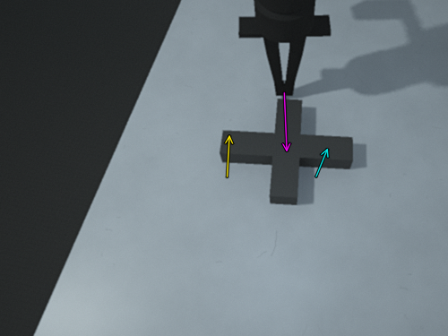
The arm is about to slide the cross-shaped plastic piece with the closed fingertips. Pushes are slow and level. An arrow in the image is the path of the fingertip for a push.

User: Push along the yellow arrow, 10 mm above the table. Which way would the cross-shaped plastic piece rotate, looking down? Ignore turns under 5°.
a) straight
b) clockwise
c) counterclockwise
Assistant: b
